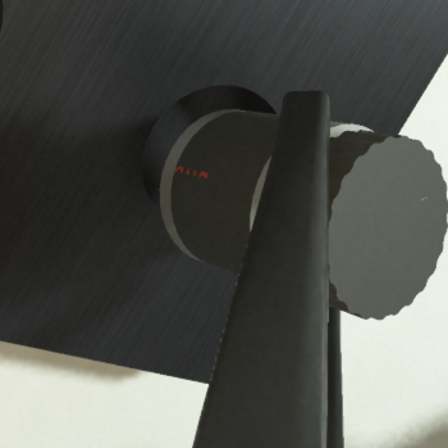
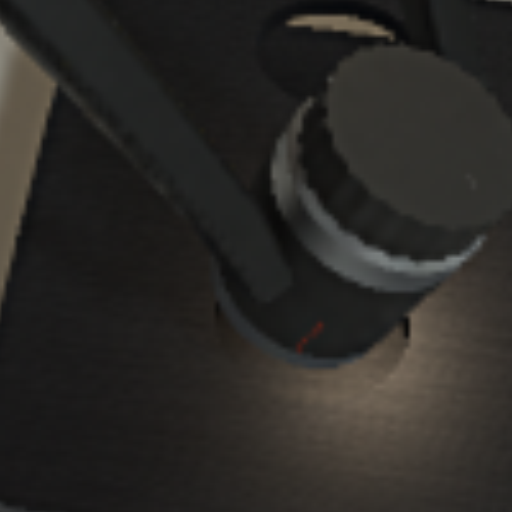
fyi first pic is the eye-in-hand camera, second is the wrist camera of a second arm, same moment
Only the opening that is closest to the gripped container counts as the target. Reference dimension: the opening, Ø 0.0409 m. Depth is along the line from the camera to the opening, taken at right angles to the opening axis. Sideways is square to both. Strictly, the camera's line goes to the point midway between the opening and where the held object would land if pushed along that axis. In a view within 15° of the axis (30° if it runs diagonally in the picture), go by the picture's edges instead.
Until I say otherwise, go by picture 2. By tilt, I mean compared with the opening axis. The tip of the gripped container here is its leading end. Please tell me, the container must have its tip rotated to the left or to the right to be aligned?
To the right.

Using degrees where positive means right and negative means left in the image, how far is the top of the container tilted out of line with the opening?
18.0°

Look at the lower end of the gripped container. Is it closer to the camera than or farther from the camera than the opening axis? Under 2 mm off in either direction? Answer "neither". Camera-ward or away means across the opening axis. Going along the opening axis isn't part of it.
neither

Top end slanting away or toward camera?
toward

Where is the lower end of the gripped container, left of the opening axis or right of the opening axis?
left

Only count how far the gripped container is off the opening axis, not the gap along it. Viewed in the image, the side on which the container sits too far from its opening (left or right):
Left
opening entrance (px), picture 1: [216, 158]
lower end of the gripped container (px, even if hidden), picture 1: [223, 185]
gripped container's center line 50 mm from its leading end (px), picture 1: [365, 221]
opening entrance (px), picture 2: [312, 318]
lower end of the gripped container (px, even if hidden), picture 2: [298, 284]
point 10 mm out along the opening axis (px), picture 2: [317, 291]
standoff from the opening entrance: 10.8 mm
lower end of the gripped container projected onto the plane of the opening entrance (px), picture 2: [294, 313]
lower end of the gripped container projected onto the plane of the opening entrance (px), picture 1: [207, 169]
